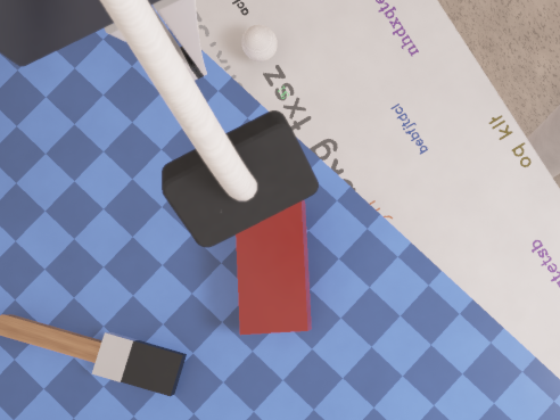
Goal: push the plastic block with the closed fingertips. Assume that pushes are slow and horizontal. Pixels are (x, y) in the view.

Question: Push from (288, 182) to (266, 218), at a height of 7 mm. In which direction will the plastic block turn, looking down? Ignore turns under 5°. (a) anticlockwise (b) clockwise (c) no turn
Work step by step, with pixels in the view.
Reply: In the view, it goes mostly down.
The center of mass is at (274, 265).
The push's line passes left of the center of mass.
Pushing down, left of the center of mass, turns it counterclockwise.
Answer: a
